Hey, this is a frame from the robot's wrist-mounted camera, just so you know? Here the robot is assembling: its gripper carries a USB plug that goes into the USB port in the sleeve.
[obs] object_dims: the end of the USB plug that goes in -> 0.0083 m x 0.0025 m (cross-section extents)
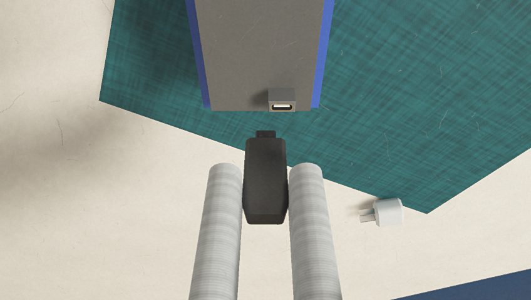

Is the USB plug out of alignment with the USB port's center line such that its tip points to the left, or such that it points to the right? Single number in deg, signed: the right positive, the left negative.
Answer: 0.1
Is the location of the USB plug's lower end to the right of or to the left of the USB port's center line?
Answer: Left
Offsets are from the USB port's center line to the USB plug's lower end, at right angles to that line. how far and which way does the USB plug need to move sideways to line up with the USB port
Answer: 7 mm right
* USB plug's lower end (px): (265, 132)
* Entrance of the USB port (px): (281, 107)
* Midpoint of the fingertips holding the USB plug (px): (265, 182)
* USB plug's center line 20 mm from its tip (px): (265, 170)
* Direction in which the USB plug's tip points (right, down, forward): [0.00, -0.72, 0.70]
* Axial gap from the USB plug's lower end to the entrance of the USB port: 1.4 cm
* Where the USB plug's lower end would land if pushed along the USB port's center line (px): (265, 110)
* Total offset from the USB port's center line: 0.7 cm
